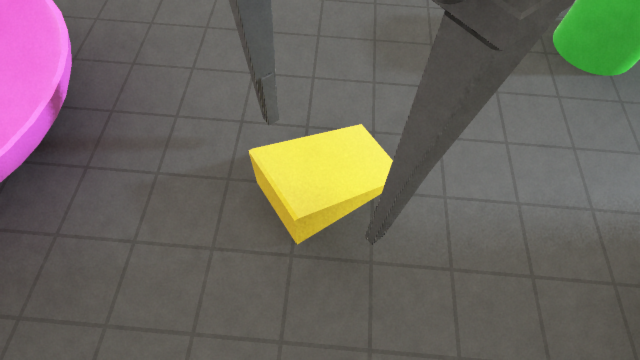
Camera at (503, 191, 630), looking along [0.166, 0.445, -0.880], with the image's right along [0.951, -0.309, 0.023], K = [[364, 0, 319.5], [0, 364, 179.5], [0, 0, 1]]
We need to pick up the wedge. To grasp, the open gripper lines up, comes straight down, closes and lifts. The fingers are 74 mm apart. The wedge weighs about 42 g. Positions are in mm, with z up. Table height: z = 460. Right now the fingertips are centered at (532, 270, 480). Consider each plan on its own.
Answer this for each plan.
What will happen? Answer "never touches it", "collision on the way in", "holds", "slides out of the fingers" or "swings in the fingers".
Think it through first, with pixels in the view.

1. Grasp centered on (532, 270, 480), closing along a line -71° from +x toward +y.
Open fingertips: (274, 123) and (369, 232)
Their height above the table: 20 mm
Way in: clear.
The fingers overlap it by 4 mm from their tips.
Width at the pads: 40 mm
Once gripped, the pads press on it about 5° from head-on.
Weight: about 42 g
Center of mass: (317, 179), 1 mm horizontally from the middle of where it's gripped
The pads can hold that.
Answer: holds

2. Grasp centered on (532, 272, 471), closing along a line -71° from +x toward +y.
Open fingertips: (275, 130) and (366, 235)
Their height above the table: 11 mm
Way in: clear.
The fingers overlap it by 13 mm from their tips.
Width at the pads: 40 mm
Once gripped, the pads press on it about 5° from head-on.
Weight: about 42 g
Center of mass: (317, 179), 0 mm horizontally from the middle of where it's gripped
The pads can hold that.
Answer: holds
